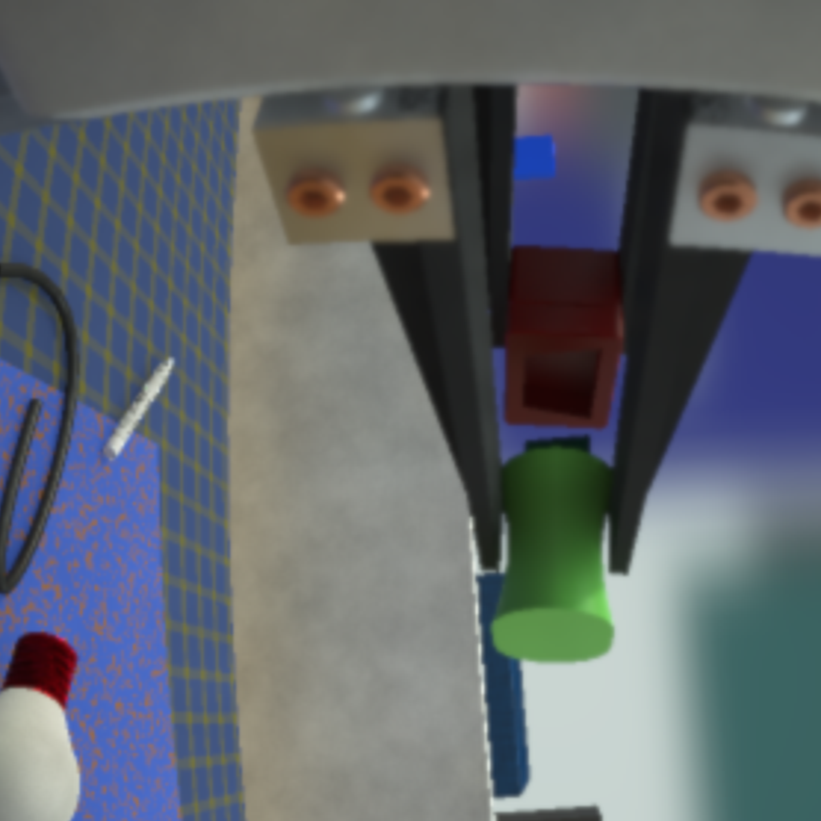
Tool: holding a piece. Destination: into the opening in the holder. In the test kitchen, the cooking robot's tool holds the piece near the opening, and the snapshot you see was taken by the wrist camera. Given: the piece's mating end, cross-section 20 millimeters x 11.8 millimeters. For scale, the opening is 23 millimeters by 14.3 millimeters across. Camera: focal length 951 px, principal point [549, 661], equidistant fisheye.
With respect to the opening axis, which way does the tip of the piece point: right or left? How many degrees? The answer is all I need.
0.2° right
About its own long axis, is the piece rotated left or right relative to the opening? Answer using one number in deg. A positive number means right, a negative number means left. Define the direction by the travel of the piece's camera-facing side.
-3.1
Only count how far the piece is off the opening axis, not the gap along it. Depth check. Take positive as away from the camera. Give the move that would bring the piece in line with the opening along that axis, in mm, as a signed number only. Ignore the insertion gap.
-3.2
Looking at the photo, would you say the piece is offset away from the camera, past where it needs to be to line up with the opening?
Yes
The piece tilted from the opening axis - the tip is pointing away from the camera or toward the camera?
toward
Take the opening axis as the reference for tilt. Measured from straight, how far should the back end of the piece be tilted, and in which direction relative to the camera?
3.4°, toward the camera
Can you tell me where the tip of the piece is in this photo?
[557, 459]
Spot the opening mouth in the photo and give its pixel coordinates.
[560, 384]
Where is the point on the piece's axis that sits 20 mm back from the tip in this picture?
[554, 555]
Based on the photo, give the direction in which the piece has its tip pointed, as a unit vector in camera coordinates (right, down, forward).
[0.02, -0.95, 0.30]
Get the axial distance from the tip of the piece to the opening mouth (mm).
15.7
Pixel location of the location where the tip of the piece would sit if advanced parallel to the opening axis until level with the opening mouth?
[558, 393]
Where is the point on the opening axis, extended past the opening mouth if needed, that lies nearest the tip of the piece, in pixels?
[558, 450]
